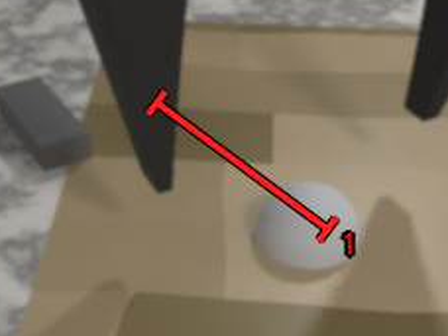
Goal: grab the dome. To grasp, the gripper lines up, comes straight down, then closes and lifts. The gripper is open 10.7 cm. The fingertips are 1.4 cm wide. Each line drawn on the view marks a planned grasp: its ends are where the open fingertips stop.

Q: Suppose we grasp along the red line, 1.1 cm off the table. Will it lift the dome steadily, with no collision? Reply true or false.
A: false
